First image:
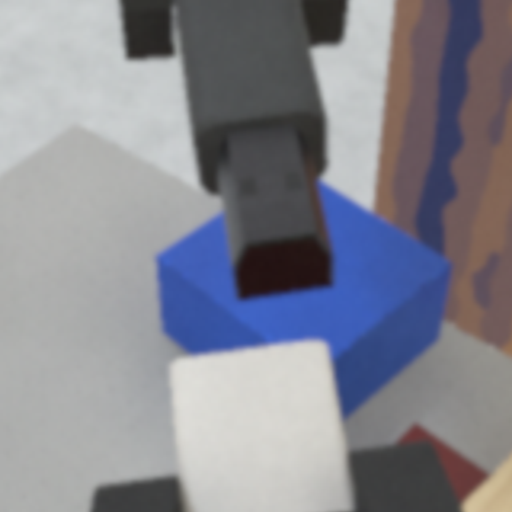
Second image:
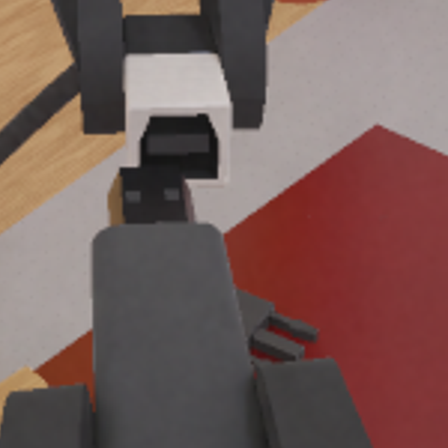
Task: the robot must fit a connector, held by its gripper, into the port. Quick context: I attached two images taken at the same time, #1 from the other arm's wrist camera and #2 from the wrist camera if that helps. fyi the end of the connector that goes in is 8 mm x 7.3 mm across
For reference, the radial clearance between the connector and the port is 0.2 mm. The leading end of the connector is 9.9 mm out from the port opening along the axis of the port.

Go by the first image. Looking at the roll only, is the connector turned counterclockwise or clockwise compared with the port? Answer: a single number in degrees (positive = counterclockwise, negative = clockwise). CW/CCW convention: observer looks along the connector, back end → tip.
0
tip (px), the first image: [283, 269]
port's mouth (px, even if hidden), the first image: [252, 384]
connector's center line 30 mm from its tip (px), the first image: [236, 16]
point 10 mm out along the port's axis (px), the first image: [237, 274]
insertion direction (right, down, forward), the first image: [0.12, 0.78, -0.61]
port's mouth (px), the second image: [179, 147]
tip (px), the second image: [149, 197]
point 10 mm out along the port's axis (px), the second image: [186, 196]
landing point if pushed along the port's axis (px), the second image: [145, 149]
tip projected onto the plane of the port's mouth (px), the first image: [301, 377]
